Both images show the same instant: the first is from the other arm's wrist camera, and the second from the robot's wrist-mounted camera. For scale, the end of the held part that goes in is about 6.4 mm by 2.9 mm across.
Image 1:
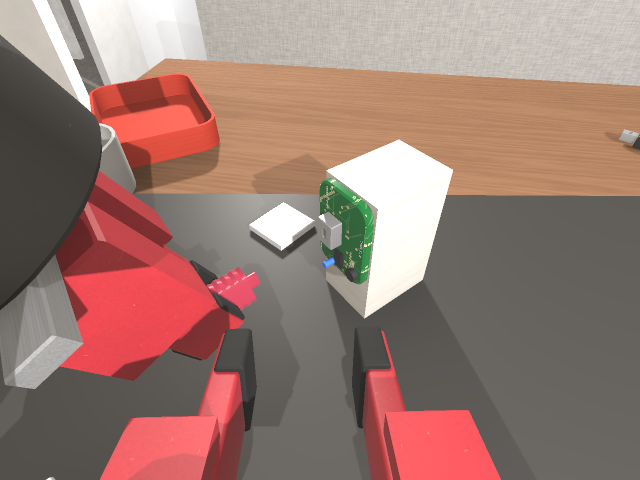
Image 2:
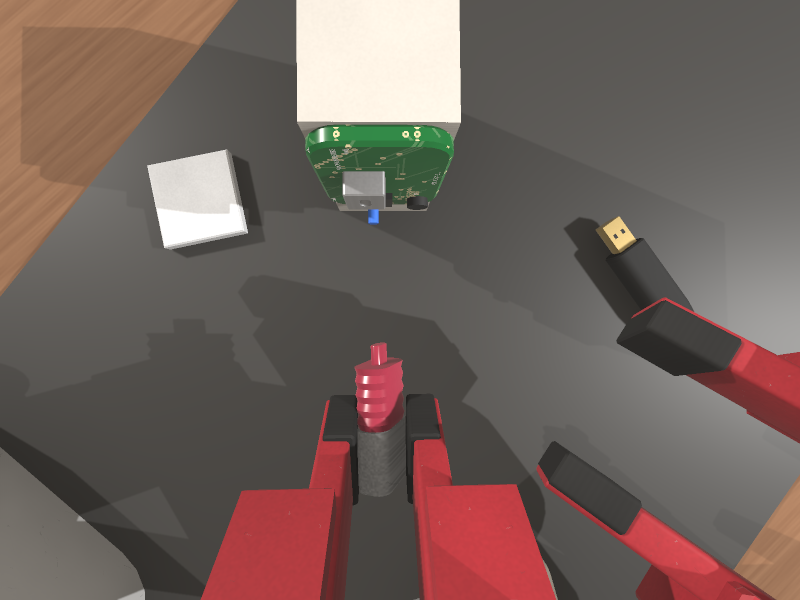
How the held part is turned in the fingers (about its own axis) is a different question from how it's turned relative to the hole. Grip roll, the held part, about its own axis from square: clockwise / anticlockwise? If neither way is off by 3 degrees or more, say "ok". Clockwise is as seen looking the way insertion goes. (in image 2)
Anticlockwise
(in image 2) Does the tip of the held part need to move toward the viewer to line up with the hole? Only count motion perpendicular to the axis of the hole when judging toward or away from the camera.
Yes
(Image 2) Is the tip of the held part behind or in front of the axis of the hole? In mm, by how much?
Behind, 2 mm
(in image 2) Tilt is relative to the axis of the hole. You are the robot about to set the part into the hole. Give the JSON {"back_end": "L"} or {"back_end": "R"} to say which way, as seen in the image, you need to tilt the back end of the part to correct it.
{"back_end": "L"}
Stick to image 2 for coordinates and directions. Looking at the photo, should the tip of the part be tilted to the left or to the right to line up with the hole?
To the right.
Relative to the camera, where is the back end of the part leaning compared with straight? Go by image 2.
Away from the camera
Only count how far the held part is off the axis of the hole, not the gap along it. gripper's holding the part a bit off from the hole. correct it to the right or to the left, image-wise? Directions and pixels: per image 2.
to the left
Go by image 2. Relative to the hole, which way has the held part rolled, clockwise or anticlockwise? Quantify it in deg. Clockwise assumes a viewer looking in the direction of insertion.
Anticlockwise, 23 degrees
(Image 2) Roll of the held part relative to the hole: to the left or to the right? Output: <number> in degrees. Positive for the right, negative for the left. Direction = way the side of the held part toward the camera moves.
-23
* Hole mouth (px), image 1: (324, 233)
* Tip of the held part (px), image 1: (257, 277)
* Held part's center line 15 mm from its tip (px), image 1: (226, 296)
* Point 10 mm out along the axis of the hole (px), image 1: (306, 242)
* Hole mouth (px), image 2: (365, 203)
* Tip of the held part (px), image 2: (378, 344)
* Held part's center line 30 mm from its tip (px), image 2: (382, 453)
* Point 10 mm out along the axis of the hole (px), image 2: (365, 240)
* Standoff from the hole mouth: 38 mm
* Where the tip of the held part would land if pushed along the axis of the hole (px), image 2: (377, 205)
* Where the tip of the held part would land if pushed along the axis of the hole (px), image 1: (328, 240)
